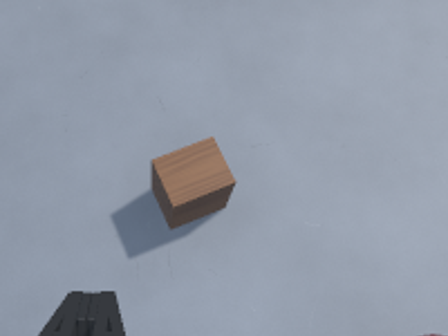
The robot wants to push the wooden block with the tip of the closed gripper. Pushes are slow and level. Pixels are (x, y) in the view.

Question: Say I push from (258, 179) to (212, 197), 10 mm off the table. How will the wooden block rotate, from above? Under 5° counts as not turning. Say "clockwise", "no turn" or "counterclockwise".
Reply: clockwise
